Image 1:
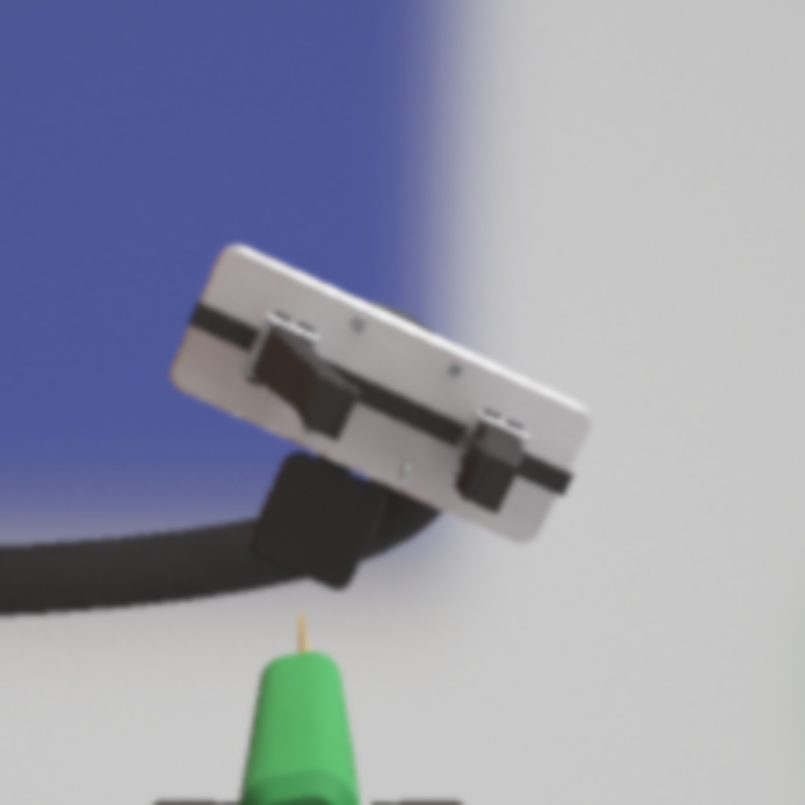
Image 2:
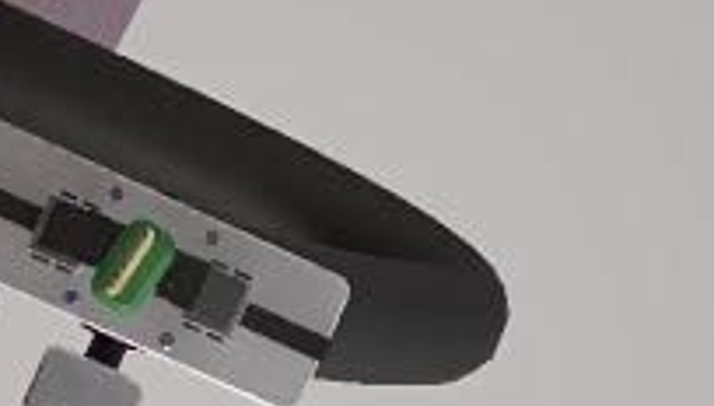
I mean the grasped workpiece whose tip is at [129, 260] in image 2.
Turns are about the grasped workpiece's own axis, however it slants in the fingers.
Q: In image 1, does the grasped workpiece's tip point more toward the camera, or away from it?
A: Away
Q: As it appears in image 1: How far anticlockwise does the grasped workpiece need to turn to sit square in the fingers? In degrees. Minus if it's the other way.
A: -10
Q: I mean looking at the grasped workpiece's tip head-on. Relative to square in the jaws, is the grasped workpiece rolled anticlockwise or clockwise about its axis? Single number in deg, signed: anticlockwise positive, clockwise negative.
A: -10
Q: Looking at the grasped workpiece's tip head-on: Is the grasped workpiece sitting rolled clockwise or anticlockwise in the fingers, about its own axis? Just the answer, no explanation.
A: Clockwise
